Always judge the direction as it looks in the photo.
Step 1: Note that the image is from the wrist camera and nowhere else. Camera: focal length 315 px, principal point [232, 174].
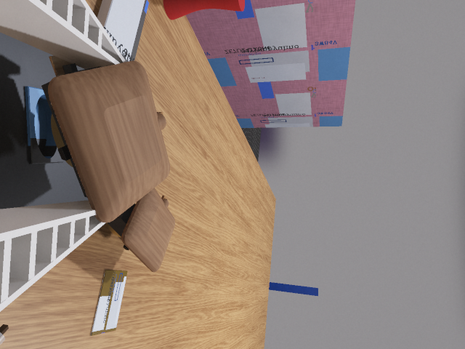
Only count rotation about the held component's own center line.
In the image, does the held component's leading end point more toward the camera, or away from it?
away
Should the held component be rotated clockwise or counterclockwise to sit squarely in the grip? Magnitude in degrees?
26 degrees clockwise
